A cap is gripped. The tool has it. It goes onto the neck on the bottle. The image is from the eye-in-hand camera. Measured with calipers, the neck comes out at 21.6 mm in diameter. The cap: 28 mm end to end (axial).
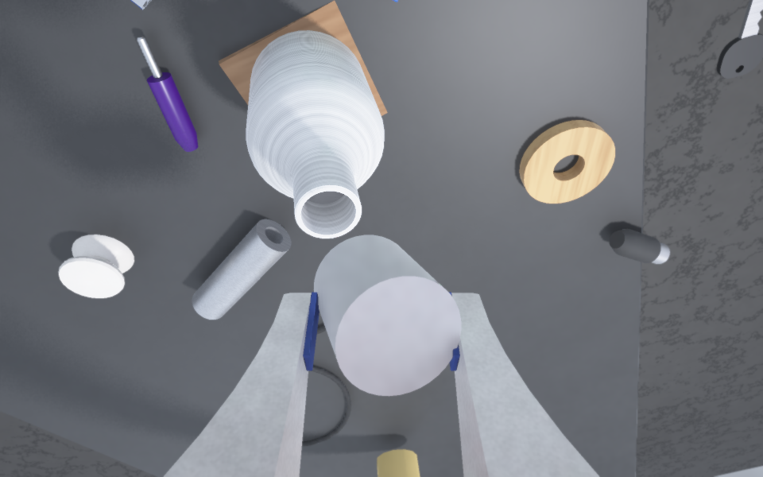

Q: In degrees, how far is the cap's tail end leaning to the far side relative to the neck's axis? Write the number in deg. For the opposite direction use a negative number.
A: -22.7
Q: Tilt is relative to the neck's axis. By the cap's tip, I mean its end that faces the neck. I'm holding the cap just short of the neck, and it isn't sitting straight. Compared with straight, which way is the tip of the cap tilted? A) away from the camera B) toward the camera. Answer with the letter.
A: A
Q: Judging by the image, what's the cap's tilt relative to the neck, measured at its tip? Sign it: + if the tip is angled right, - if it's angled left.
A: -8.6°
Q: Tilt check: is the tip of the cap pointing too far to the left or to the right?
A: left
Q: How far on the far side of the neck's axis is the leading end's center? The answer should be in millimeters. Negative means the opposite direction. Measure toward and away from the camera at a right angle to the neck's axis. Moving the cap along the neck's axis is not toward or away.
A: -6.2
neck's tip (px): (328, 213)
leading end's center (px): (364, 283)
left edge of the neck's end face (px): (296, 219)
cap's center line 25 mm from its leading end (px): (395, 330)
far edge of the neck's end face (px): (333, 237)
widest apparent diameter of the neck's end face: 65 px
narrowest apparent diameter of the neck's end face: 51 px
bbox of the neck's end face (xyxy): [296, 187, 360, 238]
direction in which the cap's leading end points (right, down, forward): [-0.28, -0.28, 0.92]
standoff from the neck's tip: 38.6 mm
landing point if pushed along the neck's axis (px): (345, 194)
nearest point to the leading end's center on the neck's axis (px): (343, 304)
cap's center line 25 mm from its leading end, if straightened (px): (383, 370)
